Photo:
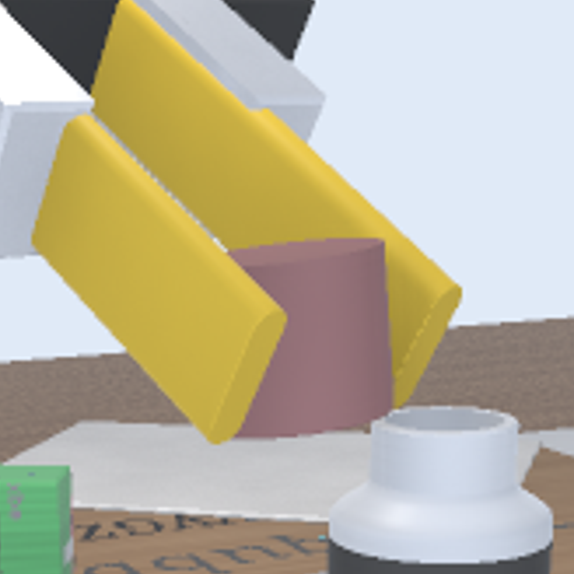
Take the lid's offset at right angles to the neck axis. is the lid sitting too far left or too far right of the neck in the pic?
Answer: too far left
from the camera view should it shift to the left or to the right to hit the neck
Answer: to the right
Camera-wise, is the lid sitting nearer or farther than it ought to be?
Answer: nearer
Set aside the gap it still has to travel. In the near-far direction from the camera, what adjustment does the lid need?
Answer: Move it farther from the camera.
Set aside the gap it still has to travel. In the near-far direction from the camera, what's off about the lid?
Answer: It's too near the camera.
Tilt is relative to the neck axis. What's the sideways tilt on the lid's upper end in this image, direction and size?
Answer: Left, 5.6°
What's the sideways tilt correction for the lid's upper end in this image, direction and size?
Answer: Right, 5.6°
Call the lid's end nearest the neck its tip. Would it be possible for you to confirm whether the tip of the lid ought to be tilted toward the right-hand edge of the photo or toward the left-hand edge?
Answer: It ought to be tilted toward the left-hand edge.
